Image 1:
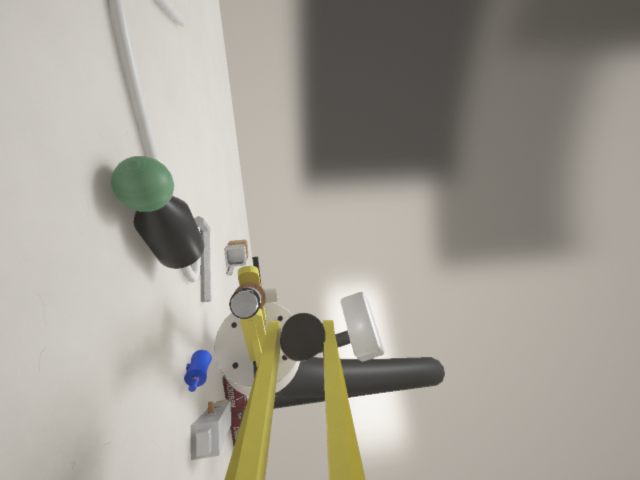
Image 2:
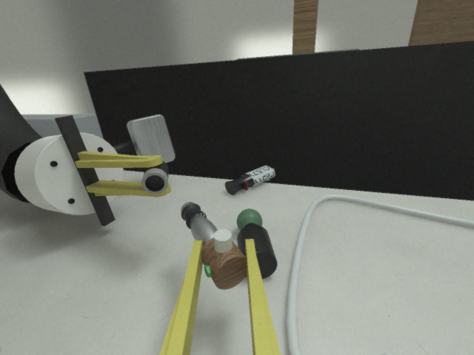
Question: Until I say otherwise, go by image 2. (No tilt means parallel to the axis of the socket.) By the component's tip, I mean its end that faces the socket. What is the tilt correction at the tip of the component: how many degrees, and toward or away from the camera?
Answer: 2° toward the camera

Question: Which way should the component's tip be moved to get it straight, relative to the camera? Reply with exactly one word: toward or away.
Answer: toward

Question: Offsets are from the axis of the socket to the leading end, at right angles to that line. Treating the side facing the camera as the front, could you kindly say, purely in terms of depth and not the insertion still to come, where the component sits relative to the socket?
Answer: Behind it

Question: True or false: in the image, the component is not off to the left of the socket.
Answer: True

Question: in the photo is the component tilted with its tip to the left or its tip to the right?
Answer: left
